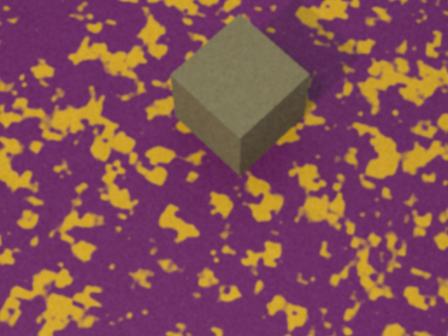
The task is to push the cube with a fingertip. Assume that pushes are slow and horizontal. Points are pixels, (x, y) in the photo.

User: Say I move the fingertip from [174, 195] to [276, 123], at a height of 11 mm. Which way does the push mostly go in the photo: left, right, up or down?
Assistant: right

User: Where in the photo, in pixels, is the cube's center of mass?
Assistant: [239, 96]

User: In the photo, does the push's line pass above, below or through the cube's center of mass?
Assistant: Below it

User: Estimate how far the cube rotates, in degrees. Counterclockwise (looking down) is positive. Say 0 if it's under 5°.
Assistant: 35
